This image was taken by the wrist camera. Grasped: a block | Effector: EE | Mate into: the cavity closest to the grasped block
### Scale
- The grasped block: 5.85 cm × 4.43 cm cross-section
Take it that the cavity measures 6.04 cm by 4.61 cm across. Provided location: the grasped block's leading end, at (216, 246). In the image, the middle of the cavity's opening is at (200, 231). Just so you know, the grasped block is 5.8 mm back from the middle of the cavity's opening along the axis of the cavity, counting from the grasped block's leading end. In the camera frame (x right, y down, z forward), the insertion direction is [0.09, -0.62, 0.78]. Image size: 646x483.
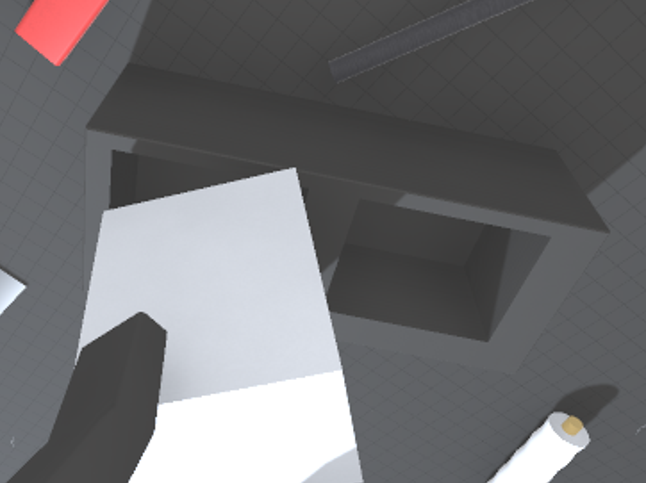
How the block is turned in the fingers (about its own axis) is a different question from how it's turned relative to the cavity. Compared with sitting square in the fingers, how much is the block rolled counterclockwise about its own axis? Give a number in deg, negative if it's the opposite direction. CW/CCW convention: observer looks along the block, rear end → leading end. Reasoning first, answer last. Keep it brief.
Across its leading end, its midline runs from (128, 265) to (307, 226)
Square in the fingers, that would run from (148, 290) to (292, 196)
So it's rolled about 25° clockwise
Answer: -25
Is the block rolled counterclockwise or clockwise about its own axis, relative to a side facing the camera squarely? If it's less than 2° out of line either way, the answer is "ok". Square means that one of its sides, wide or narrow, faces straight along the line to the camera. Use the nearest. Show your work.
Across its leading end, its midline runs from (128, 265) to (307, 226)
Square to the camera, that would run from (124, 250) to (308, 242)
So it's rolled about 12° counterclockwise
Answer: counterclockwise
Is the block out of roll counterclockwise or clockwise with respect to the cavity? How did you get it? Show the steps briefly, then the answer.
Across its leading end, its midline runs from (128, 265) to (307, 226)
Matched to the cavity, that would run from (123, 236) to (305, 255)
So it's rolled about 23° counterclockwise
Answer: counterclockwise
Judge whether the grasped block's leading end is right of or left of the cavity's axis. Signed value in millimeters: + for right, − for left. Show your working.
Leading end at (216, 246), cavity at (200, 231)
Gap along the axis ≈ 5.8 mm
Pushed straight in, it lands at (218, 236)
Its miss has a component of 18.3 px right
Scale that way ≈ 3.09 px/mm
Offset = 18.3 / 3.09 = 5.9 mm
Answer: 5.9
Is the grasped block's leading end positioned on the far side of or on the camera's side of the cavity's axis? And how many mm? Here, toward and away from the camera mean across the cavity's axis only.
far side, 0.3 mm
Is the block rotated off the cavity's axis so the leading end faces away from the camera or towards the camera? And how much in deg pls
towards, 1°
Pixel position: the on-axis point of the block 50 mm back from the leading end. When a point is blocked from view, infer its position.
(221, 366)
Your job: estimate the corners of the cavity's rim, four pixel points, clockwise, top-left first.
(111, 149), (309, 188), (277, 301), (106, 268)
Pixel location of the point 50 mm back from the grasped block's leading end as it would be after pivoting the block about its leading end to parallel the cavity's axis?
(193, 358)
